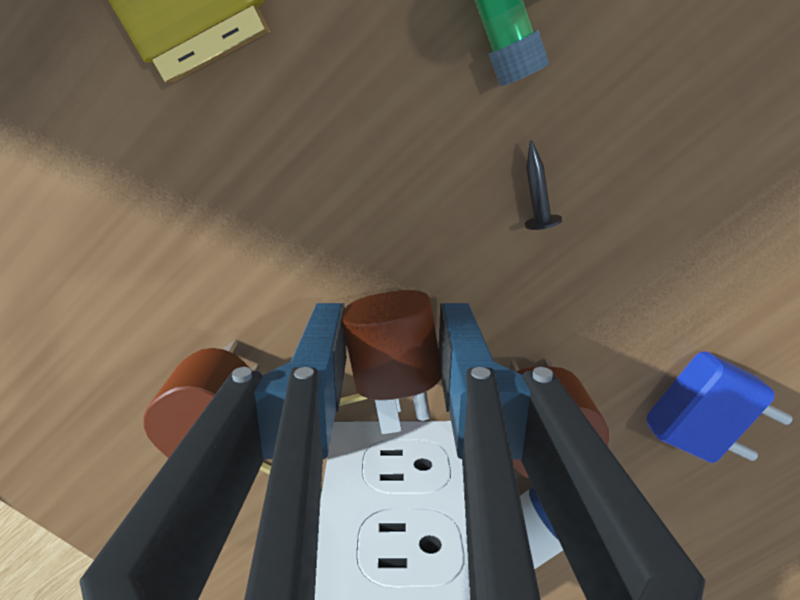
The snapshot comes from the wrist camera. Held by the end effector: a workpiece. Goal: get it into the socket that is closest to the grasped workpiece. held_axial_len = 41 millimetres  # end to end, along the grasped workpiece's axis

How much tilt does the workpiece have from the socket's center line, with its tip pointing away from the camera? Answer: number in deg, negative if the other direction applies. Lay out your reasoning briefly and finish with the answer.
If it were straight, the workpiece would be seen about 55° from end-on
It's seen about 60° from end-on
Its back end leans 60 - 55 = 5° farther from the camera, so its tip points closer to the camera
Final answer: -5
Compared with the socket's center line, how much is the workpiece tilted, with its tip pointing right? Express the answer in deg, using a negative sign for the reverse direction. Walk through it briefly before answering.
Tip at (406, 419)
30 mm back along its center line: (391, 338)
If it were straight, that would be at (407, 341)
The difference has a component of 16.0 px left
At about 3.12 px/mm, that's 16.0 / 3.12 = 5.1 mm
Its back end leans asin(5.1 / 30) = 10° that way, so its tip points right
Final answer: 10
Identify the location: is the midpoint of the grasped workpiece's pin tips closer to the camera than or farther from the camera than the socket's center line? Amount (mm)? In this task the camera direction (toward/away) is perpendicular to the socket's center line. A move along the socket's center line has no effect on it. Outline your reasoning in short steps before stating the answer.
Tip at (406, 419), socket at (406, 464)
Gap along the axis ≈ 18.1 mm
Pushed straight in, it lands at (406, 462)
Its miss has a component of 2.0 px farther from the camera
Scale that way ≈ 1.91 px/mm
Offset = 2.0 / 1.91 = 1.0 mm
Final answer: farther, 1.0 mm
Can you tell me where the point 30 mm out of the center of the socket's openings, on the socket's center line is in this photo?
(407, 391)
